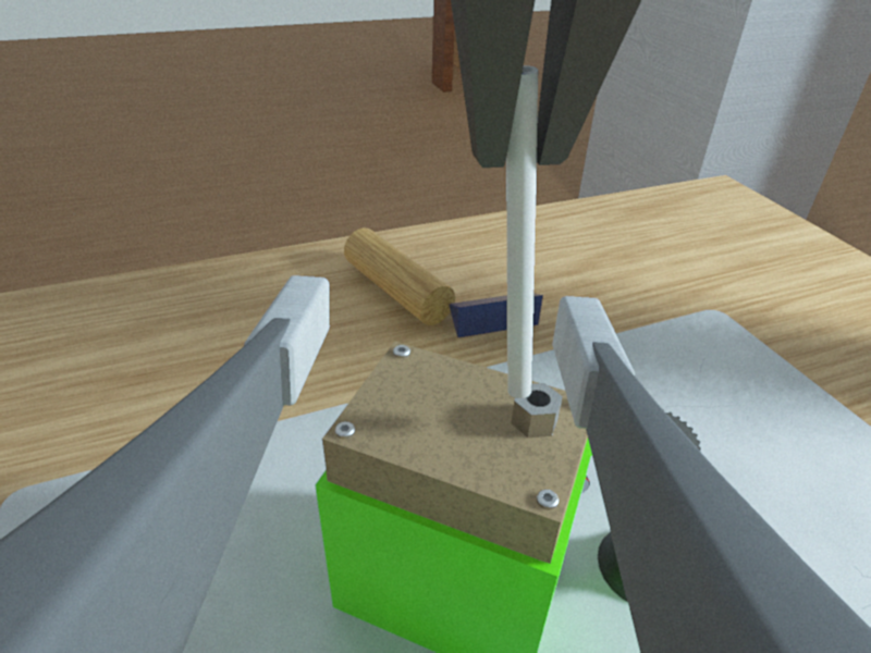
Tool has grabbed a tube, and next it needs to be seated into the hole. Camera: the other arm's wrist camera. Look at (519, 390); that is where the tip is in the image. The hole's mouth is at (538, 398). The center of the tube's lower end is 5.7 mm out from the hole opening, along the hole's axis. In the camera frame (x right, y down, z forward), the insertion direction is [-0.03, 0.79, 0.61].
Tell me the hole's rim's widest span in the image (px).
25 px

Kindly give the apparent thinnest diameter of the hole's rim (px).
17 px

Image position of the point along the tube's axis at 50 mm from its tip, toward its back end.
(520, 251)

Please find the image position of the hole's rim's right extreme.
(550, 400)

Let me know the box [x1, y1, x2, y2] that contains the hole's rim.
[526, 389, 550, 407]

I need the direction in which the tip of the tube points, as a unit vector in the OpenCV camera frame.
[0.07, 0.81, 0.59]

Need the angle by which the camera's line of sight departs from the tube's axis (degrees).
48 deg

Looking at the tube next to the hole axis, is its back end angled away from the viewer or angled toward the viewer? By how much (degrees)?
0 deg

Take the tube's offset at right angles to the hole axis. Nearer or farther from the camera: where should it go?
farther

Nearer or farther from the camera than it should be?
nearer

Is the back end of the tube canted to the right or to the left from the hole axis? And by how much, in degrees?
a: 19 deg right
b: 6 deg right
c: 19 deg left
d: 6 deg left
d

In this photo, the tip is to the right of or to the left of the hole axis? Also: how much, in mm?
left, 6 mm

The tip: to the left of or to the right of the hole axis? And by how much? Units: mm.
left, 6 mm
